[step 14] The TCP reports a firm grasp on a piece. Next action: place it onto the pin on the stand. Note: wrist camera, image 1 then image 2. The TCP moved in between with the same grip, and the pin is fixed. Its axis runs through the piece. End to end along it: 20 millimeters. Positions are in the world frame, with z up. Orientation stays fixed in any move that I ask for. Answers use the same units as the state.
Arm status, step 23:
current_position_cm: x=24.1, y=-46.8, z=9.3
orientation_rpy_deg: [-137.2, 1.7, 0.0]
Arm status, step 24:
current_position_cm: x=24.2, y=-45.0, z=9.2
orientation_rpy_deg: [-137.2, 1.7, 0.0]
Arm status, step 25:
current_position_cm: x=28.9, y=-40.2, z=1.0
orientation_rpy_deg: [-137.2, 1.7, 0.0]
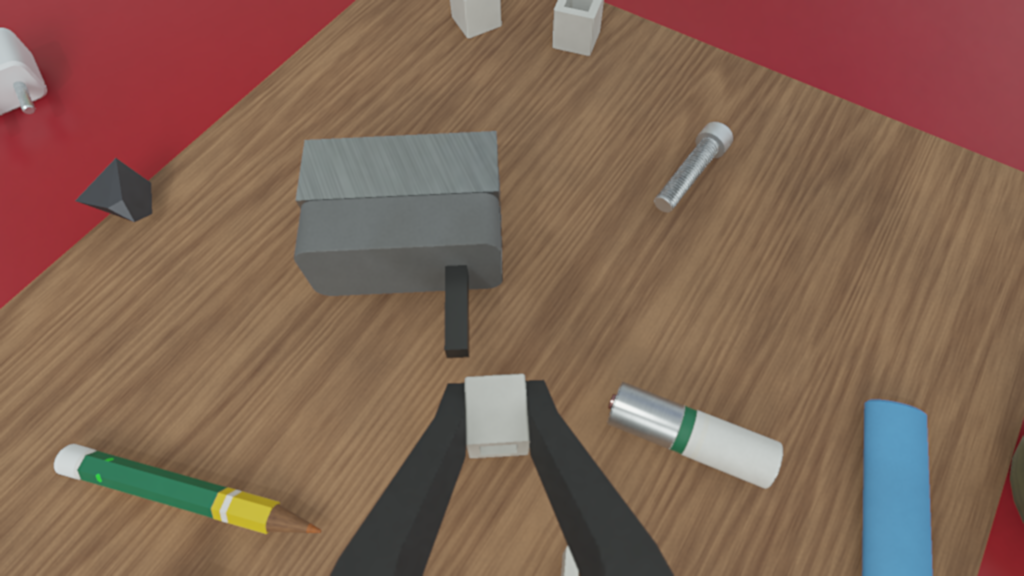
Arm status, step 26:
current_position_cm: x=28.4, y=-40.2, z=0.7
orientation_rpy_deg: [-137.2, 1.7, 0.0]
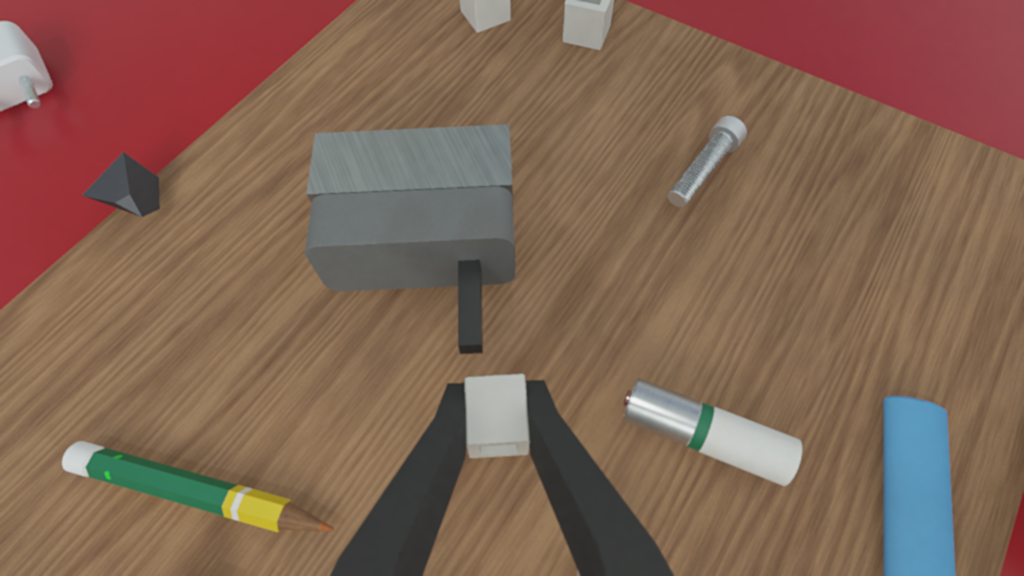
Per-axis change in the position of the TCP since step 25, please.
x=-0.5, y=0.0, z=-0.3
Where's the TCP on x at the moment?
28.4
